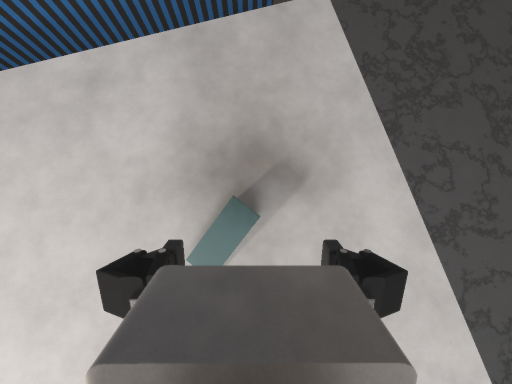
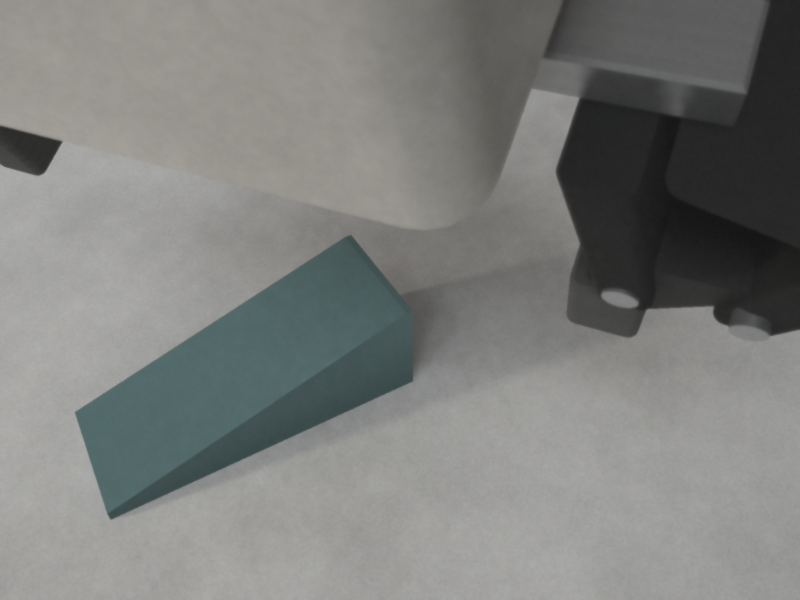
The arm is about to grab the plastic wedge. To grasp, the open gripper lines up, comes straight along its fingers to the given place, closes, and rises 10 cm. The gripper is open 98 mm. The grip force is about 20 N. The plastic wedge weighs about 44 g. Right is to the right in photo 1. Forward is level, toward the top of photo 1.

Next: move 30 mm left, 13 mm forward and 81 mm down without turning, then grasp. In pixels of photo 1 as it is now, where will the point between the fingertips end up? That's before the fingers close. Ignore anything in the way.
[225, 235]

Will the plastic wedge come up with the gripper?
Yes.

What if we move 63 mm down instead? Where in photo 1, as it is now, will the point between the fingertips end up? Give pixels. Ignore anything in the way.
[253, 249]

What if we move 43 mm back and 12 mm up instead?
[253, 328]

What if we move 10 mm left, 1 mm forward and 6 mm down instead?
[240, 253]
